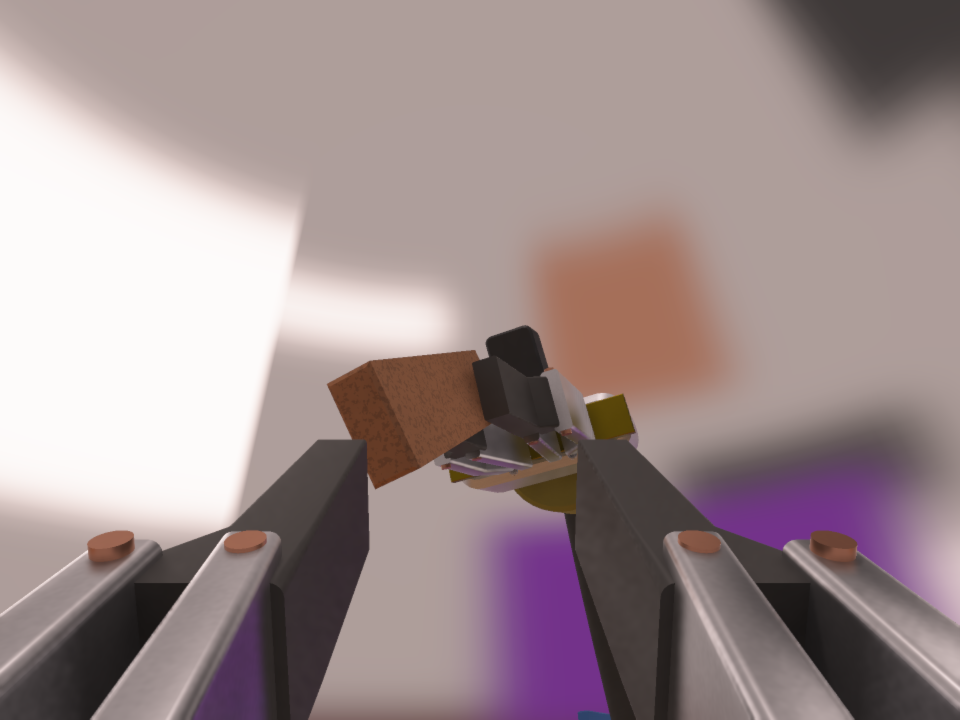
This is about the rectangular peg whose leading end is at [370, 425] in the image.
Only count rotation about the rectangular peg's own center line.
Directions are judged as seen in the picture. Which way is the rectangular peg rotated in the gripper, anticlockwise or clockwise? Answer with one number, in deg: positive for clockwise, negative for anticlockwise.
-9
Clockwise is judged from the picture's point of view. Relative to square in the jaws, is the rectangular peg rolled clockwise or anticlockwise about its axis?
anticlockwise
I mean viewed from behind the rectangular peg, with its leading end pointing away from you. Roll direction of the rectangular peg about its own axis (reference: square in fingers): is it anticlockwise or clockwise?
clockwise
